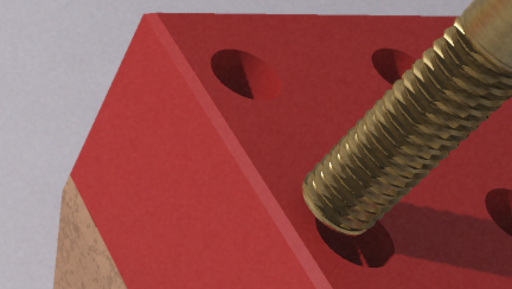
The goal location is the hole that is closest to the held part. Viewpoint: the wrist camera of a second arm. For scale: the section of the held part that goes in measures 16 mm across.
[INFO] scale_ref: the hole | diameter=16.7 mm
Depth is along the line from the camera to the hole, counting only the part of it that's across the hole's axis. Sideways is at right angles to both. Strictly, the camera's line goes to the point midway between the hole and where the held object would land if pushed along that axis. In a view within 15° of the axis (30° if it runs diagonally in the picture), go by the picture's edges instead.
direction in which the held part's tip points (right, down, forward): [-0.40, 0.58, 0.71]
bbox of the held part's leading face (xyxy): [302, 176, 364, 235]
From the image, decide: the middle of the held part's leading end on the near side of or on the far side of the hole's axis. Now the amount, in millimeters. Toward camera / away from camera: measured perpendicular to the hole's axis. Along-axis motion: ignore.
far side, 0.8 mm
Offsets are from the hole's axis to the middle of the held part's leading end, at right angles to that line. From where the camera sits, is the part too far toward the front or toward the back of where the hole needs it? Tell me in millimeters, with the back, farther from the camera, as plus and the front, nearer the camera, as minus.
+0.8 mm
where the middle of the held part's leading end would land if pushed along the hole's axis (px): (328, 212)
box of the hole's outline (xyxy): [315, 202, 394, 267]
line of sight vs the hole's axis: 54°
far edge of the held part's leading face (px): (345, 189)
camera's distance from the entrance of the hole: 21.6 cm
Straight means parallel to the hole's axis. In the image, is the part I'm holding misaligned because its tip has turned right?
No
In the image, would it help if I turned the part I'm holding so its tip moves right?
Yes
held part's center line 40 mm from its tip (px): (482, 59)
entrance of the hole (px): (354, 234)
